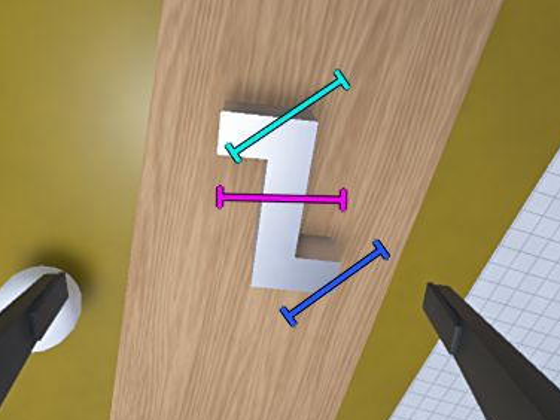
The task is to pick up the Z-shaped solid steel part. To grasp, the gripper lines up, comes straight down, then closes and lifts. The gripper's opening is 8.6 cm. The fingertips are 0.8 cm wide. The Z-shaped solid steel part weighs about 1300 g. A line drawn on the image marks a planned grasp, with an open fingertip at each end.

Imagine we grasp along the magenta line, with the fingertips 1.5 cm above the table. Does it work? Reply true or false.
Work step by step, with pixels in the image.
Open fingertips: (219, 196) and (343, 199)
Way in: clear.
The fingers overlap it by 1.9 cm from their tips.
Width at the pads: 2.7 cm
Once gripped, the pads press on it about 5° from head-on.
Weight: about 1300 g
Center of mass: (280, 199), 0.0 cm horizontally from the middle of where it's gripped
The pads can hold that.
Answer: true
